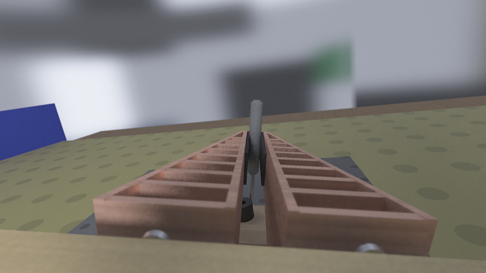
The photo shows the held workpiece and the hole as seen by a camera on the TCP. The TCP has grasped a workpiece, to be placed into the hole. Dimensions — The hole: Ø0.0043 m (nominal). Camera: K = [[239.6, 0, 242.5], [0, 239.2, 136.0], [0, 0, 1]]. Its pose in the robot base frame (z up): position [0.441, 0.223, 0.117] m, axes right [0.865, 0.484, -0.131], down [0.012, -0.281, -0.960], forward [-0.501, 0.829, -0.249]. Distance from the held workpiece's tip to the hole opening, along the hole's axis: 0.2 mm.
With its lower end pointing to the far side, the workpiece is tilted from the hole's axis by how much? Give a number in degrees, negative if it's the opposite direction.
+1
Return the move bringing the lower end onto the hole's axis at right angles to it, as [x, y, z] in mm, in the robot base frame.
[-5.1, -2.2, 0.0]
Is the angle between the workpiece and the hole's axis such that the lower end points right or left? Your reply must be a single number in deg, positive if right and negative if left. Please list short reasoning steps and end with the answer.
Lower end at [251, 201]
50 mm back along its center line: [255, 119]
If it were straight, that would be at [240, 120]
The difference has a component of 15.6 px right
At about 1.83 px/mm, that's 15.6 / 1.83 = 8.5 mm
Its upper end leans asin(8.5 / 50) = 10° that way, so its lower end points left
Final answer: -10
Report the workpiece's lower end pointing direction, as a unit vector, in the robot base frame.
[-0.15, -0.08, -0.99]
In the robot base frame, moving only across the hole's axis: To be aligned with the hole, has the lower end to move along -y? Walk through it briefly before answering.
Move right ≈ -5.5 mm, along [0.84, 0.54, 0.00]
Move to the far side ≈ 0.9 mm, along [-0.54, 0.84, 0.00]
y: -5.5 × 0.54 + 0.9 × 0.84 = -2.2 mm
Final answer: Yes
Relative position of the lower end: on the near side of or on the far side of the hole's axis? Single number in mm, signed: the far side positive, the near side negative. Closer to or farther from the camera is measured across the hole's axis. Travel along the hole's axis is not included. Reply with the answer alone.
-0.9
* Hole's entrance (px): [242, 202]
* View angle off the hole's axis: 60°
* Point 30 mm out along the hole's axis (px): [235, 155]
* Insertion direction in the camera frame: [0.13, 0.96, 0.25]
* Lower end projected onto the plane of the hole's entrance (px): [251, 201]
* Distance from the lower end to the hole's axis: 5.6 mm
